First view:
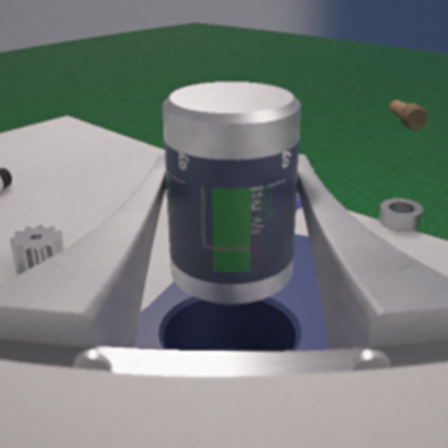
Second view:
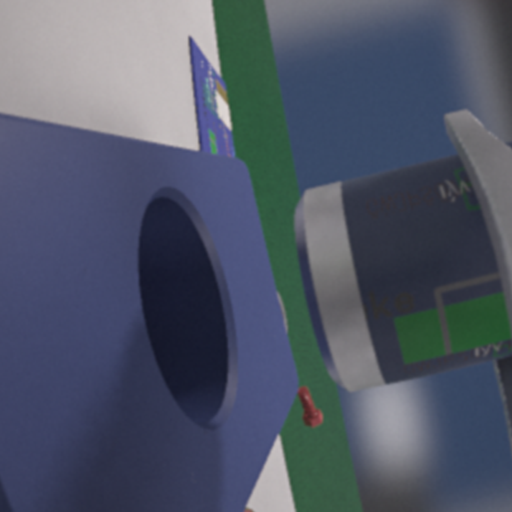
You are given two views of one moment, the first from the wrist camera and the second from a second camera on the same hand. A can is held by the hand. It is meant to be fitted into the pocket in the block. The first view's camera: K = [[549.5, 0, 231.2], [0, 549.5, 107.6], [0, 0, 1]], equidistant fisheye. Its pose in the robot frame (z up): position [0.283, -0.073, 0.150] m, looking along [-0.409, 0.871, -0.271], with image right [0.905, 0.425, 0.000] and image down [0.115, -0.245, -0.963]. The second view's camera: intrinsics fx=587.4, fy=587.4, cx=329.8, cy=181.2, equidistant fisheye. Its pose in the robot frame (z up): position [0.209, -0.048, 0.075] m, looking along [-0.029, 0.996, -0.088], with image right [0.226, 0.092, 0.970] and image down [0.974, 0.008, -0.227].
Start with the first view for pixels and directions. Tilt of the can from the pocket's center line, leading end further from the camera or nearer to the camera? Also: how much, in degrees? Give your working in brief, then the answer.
Leading end at (231, 273)
50 mm back along its center line: (231, 110)
If it were straight, that would be at (231, 110)
The difference has a component of 0.2 px further from the camera
At about 1.05 px/mm, that's 0.2 / 1.05 = 0.2 mm
Its rear end leans asin(0.2 / 50) = 0° that way
Answer: 0 deg

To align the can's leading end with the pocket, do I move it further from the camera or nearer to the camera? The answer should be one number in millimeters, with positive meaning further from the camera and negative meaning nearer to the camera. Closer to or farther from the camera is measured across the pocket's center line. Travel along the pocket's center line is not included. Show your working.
The first view: leading end at (231, 273), pocket at (230, 329)
The second view: leading end at (319, 292), pocket at (195, 307)
Let g be the gap along the axis, d the offset away from the first view's camera, and s the offset to the right in the first view
s ≈ 0.5 mm
In the first view it looks 16.8 mm out along the axis: 0.78 g + 0.63 d = 16.8
In the second view it looks 1.8 mm across the axis (down is positive): -0.54 d + 0.84 s = 1.8
Solving: g = 23.6 mm, d = -2.6 mm
Answer: 2.6

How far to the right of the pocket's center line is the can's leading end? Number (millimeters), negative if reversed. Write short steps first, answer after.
Leading end at (231, 273), pocket at (230, 329)
Gap along the axis ≈ 23.6 mm
Pushed straight in, it lands at (231, 334)
Its miss has a component of 1.7 px to the right
Scale that way ≈ 3.15 px/mm
Offset = 1.7 / 3.15 = 0.5 mm
Answer: 0.5
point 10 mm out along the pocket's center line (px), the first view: (230, 305)
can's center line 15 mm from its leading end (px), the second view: (404, 274)
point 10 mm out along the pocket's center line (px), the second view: (246, 297)
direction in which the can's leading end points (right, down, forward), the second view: [-0.97, 0.23, 0.08]
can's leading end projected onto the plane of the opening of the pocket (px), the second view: (194, 317)

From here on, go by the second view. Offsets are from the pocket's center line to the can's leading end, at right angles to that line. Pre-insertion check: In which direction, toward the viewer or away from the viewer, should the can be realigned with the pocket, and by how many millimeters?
Away from the viewer, 1.8 mm
